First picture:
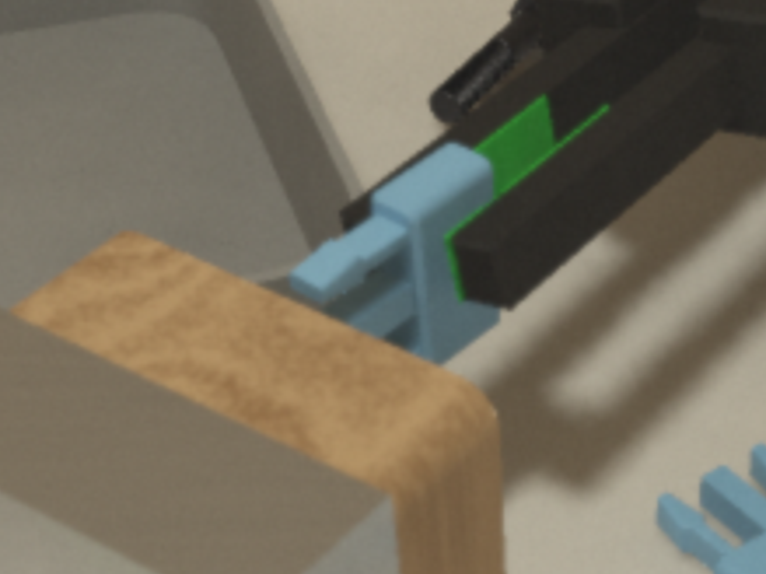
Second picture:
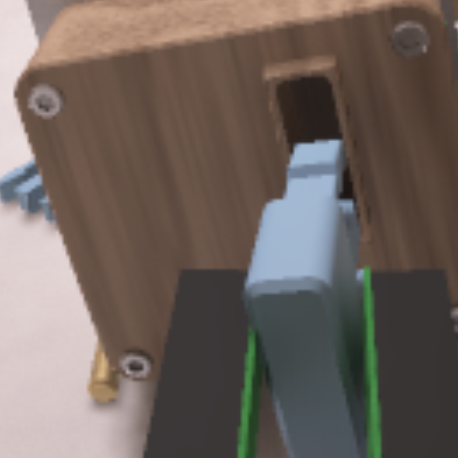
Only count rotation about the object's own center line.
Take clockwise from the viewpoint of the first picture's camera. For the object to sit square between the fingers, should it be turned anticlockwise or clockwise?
anticlockwise
